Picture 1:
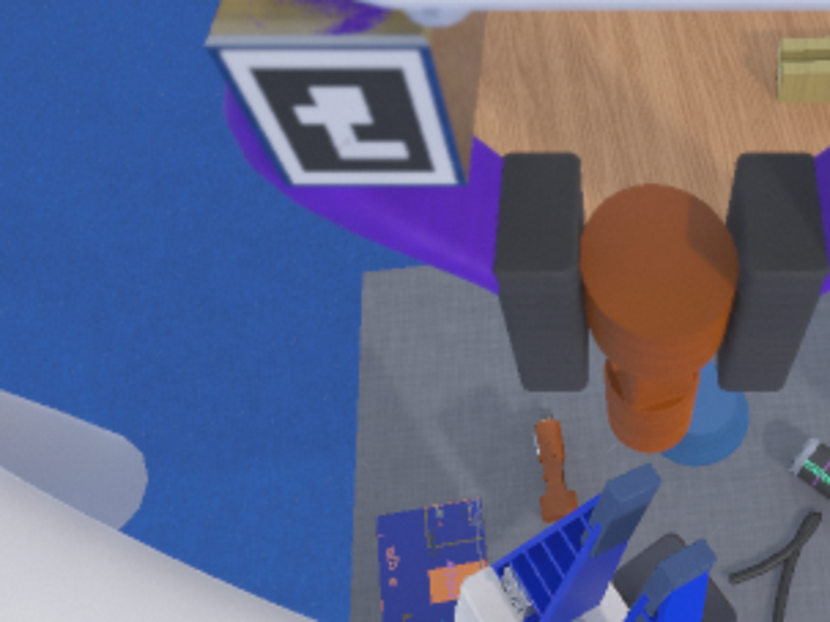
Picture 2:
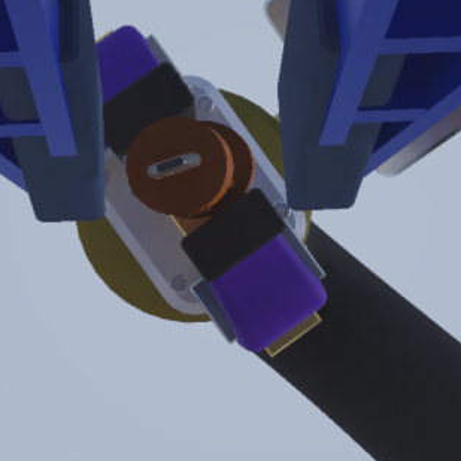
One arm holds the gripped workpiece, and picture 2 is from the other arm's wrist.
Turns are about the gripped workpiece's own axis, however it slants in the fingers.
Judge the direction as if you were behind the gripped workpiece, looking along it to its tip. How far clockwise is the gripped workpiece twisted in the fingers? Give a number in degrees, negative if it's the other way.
-18
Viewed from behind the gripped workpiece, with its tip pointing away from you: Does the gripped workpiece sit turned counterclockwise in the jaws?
yes
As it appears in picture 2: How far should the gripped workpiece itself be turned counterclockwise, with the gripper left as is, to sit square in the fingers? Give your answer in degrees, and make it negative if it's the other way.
18
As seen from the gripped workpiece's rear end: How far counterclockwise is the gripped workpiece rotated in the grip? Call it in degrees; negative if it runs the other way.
18
